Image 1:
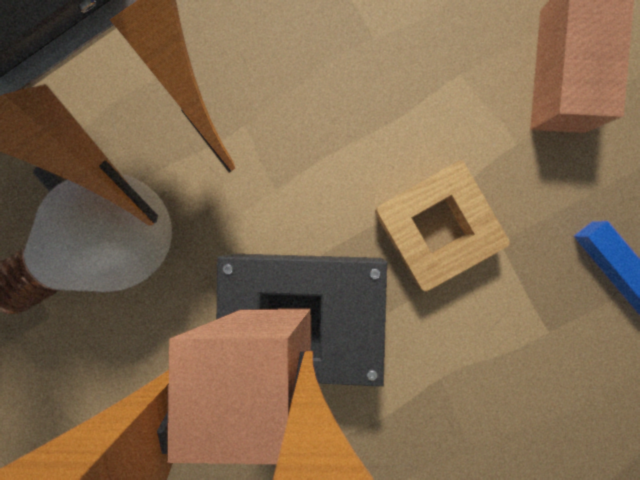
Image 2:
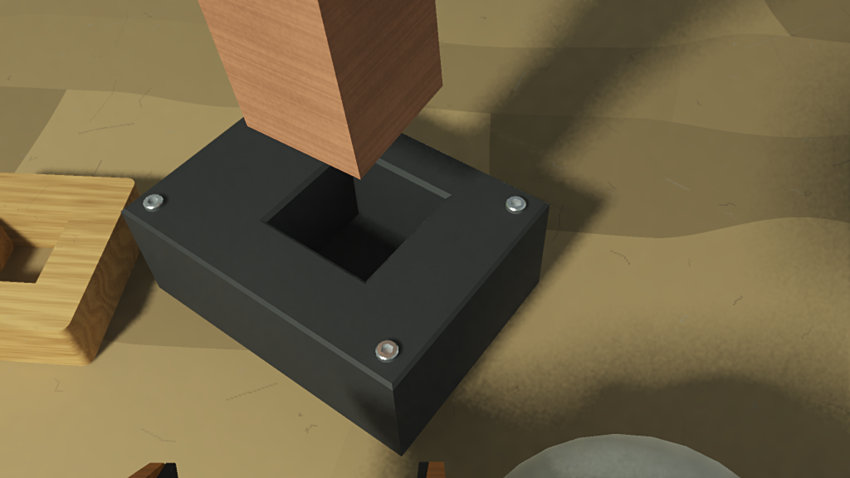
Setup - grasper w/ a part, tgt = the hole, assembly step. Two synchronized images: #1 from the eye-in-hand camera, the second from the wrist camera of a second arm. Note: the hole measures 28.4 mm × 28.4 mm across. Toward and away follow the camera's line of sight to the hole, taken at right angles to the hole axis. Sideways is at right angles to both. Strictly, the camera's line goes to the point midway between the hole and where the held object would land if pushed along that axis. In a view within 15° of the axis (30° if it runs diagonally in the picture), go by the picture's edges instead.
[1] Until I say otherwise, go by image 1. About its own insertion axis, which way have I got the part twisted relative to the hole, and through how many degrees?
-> Counterclockwise, through 3 degrees.
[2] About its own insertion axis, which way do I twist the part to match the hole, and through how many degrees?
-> Clockwise, through 3 degrees.
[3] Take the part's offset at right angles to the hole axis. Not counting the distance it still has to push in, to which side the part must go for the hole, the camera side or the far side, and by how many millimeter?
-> To the camera side, 0.7 mm.
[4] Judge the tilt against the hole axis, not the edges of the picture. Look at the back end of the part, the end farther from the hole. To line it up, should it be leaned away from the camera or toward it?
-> Away
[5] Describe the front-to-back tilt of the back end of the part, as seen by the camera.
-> Leaning toward the camera
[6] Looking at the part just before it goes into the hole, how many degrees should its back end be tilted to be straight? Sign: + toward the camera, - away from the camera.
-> -5°
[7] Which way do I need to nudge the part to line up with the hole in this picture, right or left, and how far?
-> Right, 1.0 mm
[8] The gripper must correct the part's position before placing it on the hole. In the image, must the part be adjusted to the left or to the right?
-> To the right
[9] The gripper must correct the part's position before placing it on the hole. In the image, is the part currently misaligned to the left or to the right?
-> To the left
